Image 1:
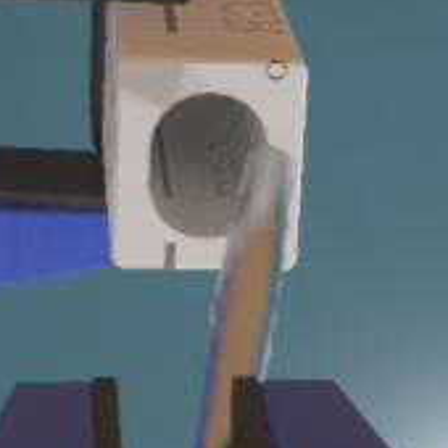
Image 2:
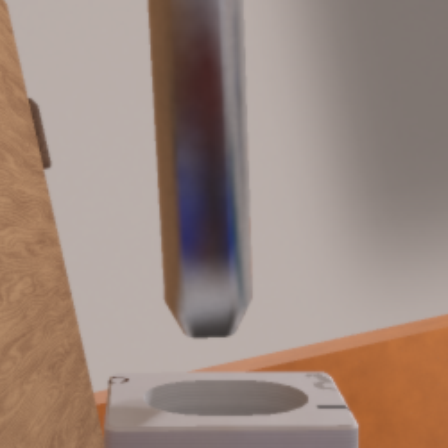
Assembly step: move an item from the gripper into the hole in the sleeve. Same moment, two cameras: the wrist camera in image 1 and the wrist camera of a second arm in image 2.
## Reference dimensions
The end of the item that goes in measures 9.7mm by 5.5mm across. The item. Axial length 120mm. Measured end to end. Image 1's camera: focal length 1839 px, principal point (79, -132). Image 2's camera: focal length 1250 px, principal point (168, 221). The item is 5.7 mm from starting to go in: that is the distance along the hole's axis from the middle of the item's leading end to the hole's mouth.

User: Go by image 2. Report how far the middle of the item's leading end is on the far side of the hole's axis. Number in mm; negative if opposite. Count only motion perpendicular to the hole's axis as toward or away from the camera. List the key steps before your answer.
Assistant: Image 2: leading end at (210, 331), hole at (225, 397)
Image 1: leading end at (269, 176), hole at (208, 166)
Let g be the gap along the axis, d the offset away from image 2's camera, and s the offset to the right in image 2
s ≈ -1.7 mm
In image 2 it looks 7.1 mm out along the axis: 0.96 g + 0.28 d = 7.1
In image 1 it looks 6.3 mm across the axis (right is positive): 0.95 d - 0.3 s = 6.3
Solving: g = 5.6 mm, d = 6.1 mm
=> +6.1
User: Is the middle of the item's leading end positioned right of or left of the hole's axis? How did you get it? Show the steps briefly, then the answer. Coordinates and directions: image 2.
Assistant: Leading end at (210, 331), hole at (225, 397)
Gap along the axis ≈ 5.7 mm
Pushed straight in, it lands at (209, 381)
Its miss has a component of 15.9 px left
Scale that way ≈ 9.24 px/mm
Offset = 15.9 / 9.24 = 1.7 mm
=> left
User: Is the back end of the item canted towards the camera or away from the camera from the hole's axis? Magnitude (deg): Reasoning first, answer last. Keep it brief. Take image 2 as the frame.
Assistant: If it were straight, the item would be seen about 77° from end-on
It's seen about 67° from end-on
Its back end leans 77 - 67 = 10° towards the camera, so its leading end points away from the camera
=> towards, 10 degrees
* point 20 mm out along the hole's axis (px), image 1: (224, 242)
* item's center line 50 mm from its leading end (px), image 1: (232, 376)
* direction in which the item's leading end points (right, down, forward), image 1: [0.16, -0.17, 0.97]
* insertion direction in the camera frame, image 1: [-0.01, -0.23, 0.97]
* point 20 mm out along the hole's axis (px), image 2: (226, 210)
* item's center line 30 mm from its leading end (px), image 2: (198, 63)
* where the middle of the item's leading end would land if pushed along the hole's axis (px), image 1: (263, 156)
